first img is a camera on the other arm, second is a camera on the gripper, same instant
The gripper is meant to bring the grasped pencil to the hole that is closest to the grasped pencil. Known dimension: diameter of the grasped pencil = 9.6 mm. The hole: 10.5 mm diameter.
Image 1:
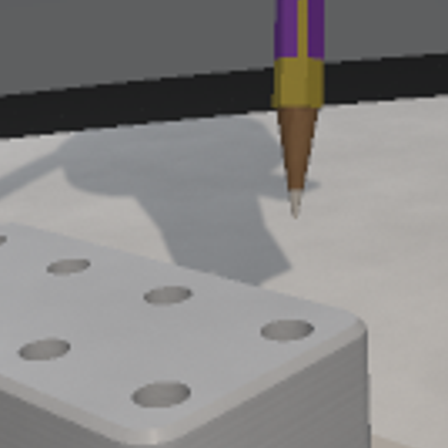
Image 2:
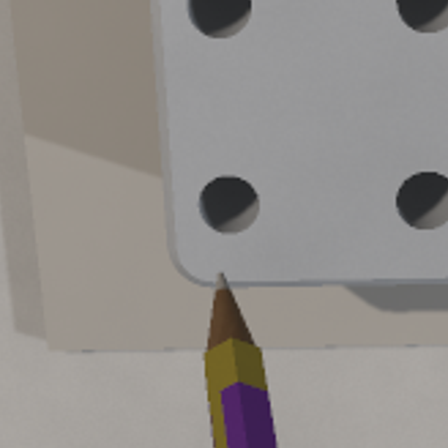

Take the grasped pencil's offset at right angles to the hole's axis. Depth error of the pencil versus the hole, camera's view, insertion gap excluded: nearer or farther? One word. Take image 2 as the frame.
farther
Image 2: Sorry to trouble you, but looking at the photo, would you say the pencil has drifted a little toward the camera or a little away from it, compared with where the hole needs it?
away
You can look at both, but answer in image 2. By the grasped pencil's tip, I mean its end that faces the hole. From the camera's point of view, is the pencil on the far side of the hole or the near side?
The far side
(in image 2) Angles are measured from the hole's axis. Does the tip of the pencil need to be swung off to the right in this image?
Yes.
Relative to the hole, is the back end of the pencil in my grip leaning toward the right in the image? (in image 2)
Yes
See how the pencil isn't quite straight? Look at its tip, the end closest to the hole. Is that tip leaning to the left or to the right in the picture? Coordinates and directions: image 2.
Left
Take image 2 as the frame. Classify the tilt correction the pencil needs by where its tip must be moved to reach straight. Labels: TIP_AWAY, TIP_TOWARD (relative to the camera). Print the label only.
TIP_AWAY
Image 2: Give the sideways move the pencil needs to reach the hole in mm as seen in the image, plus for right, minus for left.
-0.7 mm
